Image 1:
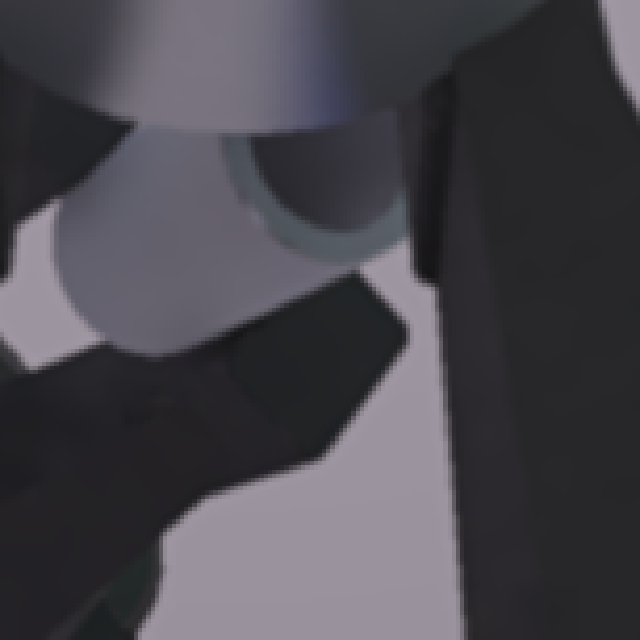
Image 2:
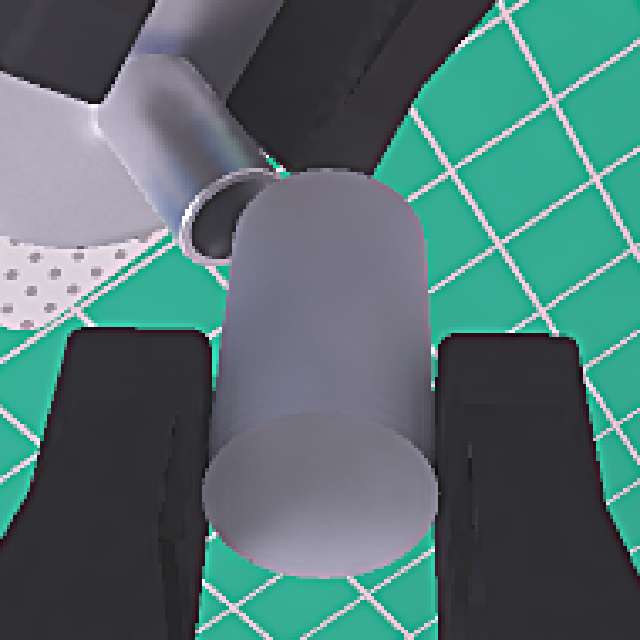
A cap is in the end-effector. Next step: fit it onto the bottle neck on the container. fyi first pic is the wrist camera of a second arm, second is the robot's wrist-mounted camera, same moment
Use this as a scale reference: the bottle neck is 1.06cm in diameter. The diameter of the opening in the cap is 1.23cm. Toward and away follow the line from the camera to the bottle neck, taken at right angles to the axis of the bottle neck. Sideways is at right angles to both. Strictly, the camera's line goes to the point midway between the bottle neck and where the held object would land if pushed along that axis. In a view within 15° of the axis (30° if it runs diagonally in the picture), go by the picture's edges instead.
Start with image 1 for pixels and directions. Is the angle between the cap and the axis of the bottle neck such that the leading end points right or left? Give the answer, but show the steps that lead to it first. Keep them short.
Leading end at (329, 140)
20 mm back along its center line: (199, 217)
If it were straight, that would be at (327, 286)
The difference has a component of 127.6 px left
At about 13.33 px/mm, that's 127.6 / 13.33 = 9.6 mm
Its tail end leans asin(9.6 / 20) = 29° that way, so its leading end points right
=> right
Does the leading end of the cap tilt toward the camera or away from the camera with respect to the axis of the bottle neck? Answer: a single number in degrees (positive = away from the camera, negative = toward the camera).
-14
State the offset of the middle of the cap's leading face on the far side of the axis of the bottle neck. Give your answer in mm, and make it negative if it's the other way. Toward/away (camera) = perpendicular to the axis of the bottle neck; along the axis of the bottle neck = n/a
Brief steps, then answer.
Image 1: leading end at (329, 140), bottle neck at (256, 48)
Image 2: leading end at (329, 247), bottle neck at (236, 219)
Let g be the gap along the axis, d the offset away from image 1's camera, and s the offset to the right in image 1
s ≈ 4.8 mm
In image 1 it looks 6.3 mm out along the axis: 0.57 g - 0.82 d + 0.03 s = 6.3
In image 2 it looks 6.5 mm out along the axis: 0.75 g + 0.3 d + 0.58 s = 6.5
Solving: g = 6.2 mm, d = -3.2 mm
=> -3.2
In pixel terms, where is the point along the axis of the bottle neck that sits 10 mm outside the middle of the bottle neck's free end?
(259, 131)
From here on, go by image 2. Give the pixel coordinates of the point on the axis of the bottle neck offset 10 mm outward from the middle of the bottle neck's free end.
(291, 294)
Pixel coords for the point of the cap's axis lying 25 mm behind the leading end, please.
(322, 454)
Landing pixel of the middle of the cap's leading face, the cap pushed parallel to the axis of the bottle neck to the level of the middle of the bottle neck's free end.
(295, 203)
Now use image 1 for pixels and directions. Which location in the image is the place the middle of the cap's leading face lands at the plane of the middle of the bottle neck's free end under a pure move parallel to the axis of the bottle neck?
(329, 88)
